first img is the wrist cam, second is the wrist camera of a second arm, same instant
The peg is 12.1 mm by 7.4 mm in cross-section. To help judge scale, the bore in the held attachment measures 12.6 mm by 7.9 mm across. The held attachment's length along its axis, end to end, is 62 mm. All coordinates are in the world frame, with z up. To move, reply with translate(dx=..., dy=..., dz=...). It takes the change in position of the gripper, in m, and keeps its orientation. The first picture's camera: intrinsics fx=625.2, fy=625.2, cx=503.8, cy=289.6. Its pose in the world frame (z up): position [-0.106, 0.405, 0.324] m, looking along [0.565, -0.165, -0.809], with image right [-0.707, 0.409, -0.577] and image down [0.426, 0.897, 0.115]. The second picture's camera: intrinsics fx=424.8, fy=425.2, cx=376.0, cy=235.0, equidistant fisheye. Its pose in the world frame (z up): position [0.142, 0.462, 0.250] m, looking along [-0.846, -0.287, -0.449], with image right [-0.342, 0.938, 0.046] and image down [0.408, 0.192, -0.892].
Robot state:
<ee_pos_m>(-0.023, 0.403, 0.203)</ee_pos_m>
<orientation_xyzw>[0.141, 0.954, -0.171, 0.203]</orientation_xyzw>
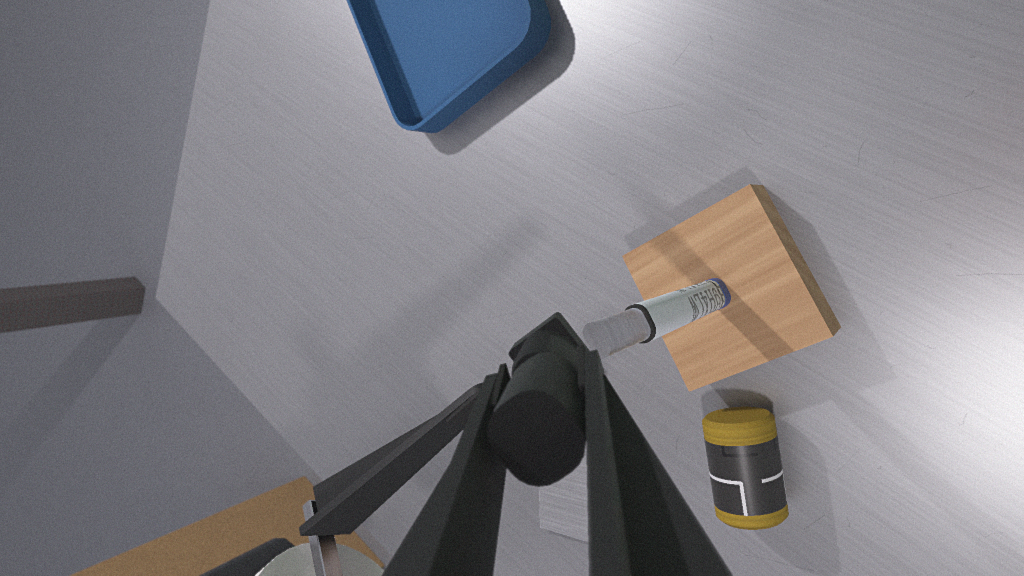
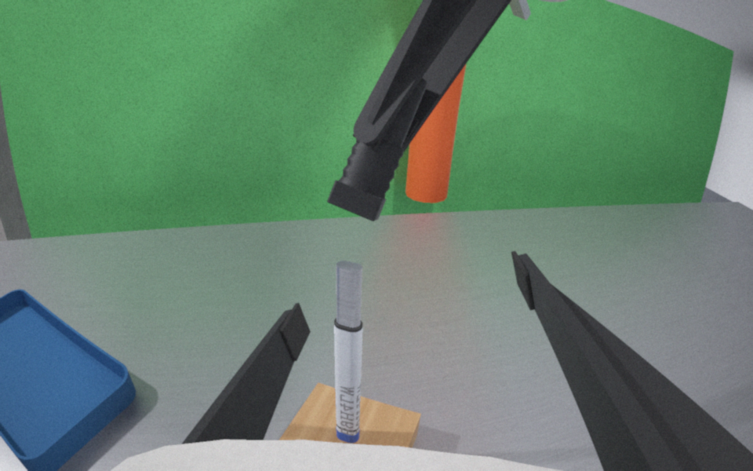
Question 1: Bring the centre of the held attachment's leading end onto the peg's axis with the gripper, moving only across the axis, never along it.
translate(dx=0.002, dy=-0.001, dz=0.000)
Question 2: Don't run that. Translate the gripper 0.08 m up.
translate(dx=0.000, dy=0.000, dz=0.080)
